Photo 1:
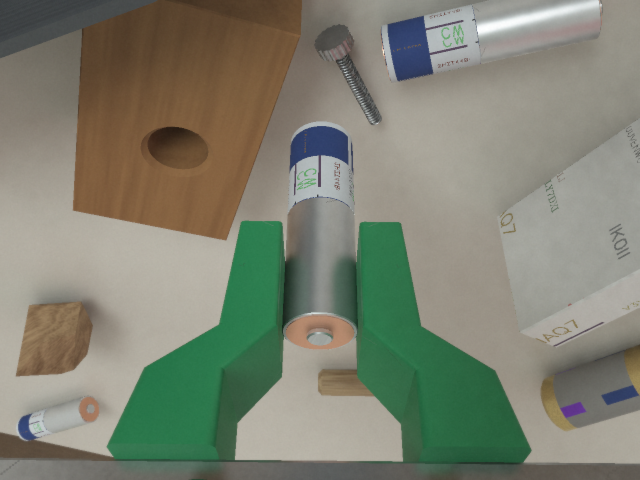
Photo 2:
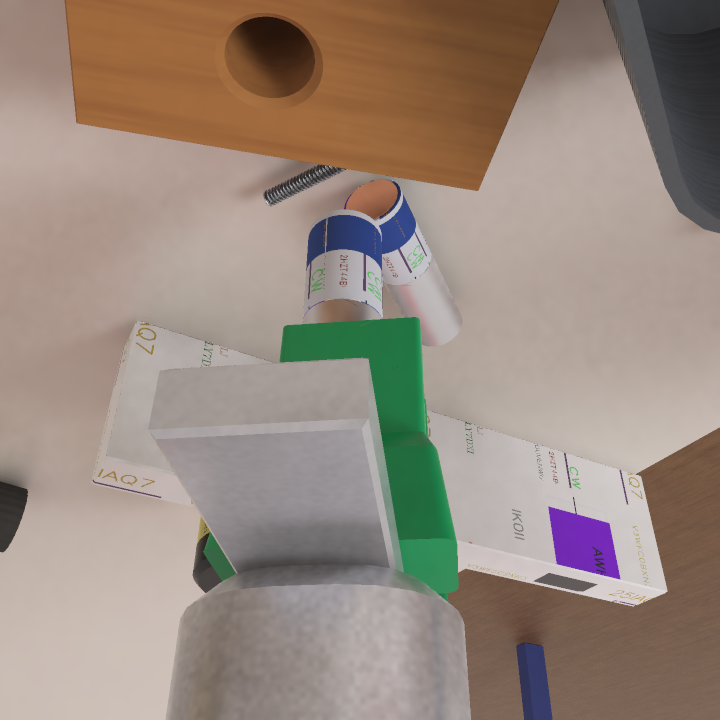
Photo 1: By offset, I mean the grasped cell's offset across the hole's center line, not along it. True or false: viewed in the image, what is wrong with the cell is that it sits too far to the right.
True

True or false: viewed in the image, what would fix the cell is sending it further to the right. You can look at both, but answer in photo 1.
False

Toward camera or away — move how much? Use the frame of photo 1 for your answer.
13.5 mm away from the camera.

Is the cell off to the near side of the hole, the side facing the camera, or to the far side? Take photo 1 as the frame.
near

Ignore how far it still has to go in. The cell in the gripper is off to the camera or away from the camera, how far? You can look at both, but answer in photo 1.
To the camera, 13.5 mm.
